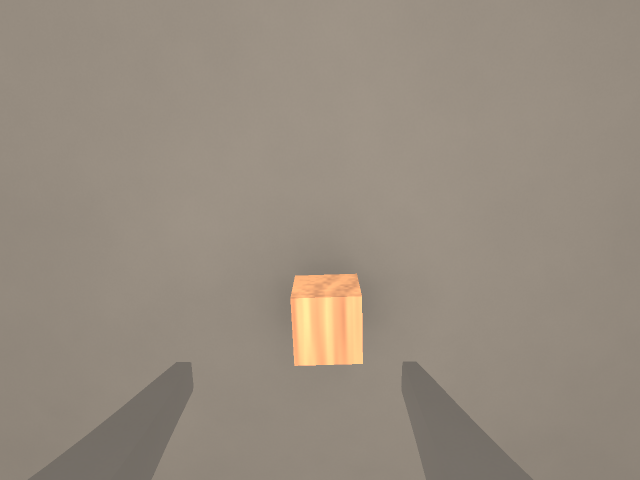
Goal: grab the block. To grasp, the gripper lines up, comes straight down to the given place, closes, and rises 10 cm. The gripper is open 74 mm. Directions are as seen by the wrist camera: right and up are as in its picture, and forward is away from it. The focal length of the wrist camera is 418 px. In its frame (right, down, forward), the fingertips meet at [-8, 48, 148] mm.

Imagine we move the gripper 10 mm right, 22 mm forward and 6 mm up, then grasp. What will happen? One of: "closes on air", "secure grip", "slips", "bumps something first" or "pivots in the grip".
secure grip
